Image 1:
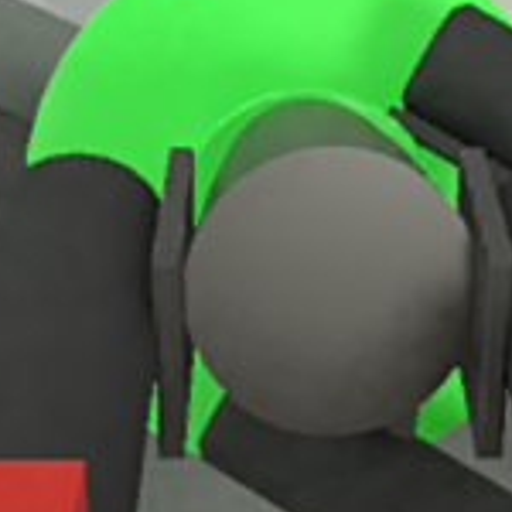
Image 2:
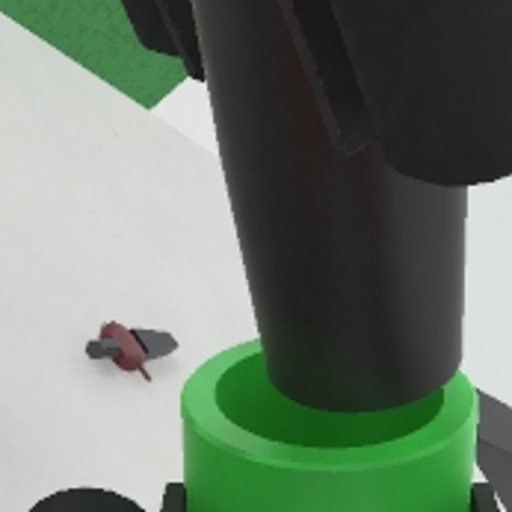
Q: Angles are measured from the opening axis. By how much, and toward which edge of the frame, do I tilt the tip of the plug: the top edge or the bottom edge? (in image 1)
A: 8° toward the bottom edge
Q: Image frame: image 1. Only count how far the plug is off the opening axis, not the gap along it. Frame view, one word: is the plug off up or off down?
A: up
